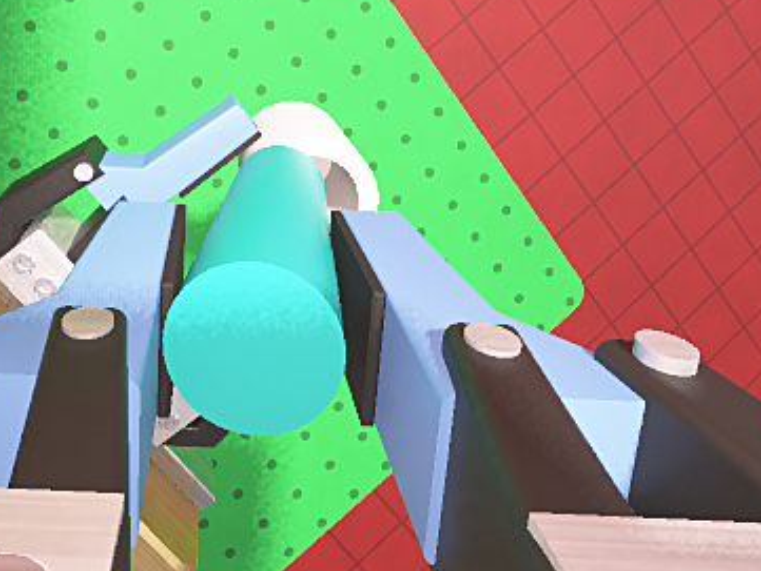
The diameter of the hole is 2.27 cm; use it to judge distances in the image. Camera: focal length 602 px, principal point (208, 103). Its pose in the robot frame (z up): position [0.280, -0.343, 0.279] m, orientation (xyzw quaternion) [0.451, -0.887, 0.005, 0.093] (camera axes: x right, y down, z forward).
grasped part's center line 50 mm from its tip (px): (264, 276)
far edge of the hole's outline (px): (324, 245)

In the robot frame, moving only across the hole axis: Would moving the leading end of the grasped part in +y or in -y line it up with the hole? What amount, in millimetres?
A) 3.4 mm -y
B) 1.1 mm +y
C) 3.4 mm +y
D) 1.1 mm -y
A

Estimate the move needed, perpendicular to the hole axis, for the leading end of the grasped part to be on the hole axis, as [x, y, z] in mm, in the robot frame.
[-8.5, -3.4, 0.8]

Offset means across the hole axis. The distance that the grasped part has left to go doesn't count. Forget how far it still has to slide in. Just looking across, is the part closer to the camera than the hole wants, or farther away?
closer

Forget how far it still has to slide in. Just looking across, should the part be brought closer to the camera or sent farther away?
farther away
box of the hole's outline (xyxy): [261, 155, 359, 247]
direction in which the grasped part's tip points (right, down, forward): [0.16, -0.11, 0.98]
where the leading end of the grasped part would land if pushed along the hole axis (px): (277, 182)

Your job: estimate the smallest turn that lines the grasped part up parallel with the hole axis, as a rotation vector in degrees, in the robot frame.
[3, -9, 2]

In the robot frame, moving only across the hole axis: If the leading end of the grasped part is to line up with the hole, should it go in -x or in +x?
-x

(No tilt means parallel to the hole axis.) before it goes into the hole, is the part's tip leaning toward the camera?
no

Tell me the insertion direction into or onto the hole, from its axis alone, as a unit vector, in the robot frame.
[0.00, -0.23, -0.97]
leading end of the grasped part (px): (279, 189)
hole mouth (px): (310, 202)
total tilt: 10°
